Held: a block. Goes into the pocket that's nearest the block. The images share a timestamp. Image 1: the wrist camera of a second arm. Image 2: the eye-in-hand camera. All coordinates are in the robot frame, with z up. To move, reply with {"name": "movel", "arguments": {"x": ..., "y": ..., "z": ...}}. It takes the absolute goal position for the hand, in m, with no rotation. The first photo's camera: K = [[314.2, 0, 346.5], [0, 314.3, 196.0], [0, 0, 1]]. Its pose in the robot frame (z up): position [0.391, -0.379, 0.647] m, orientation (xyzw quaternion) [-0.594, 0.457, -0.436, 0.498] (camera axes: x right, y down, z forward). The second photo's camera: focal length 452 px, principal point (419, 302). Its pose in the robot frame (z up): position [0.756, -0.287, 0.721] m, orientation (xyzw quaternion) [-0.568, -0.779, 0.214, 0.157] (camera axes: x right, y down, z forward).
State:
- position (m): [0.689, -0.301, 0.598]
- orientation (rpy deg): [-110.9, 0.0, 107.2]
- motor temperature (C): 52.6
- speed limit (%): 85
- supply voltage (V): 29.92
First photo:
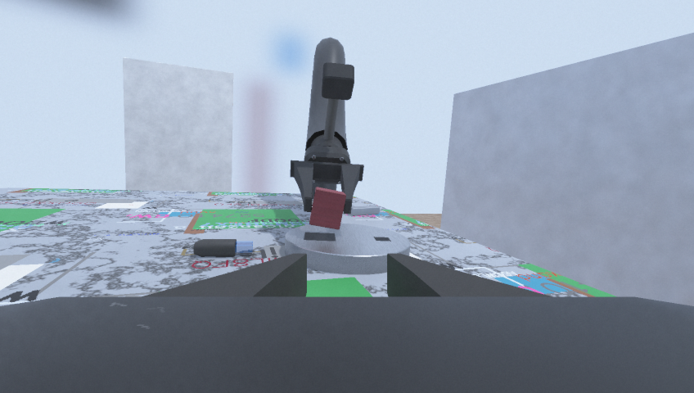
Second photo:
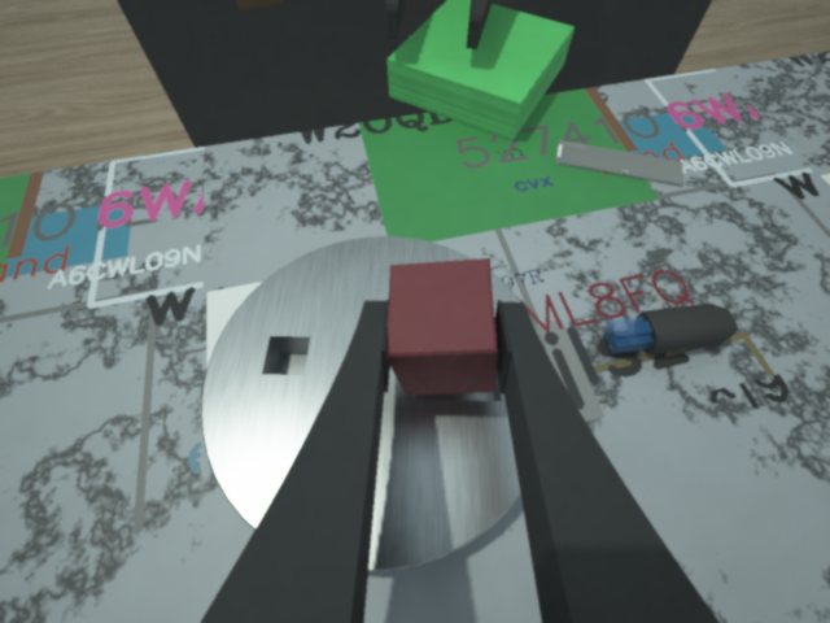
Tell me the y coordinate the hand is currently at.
-0.301
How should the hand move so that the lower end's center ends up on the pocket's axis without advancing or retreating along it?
{"name": "movel", "arguments": {"x": 0.685, "y": -0.298, "z": 0.598}}
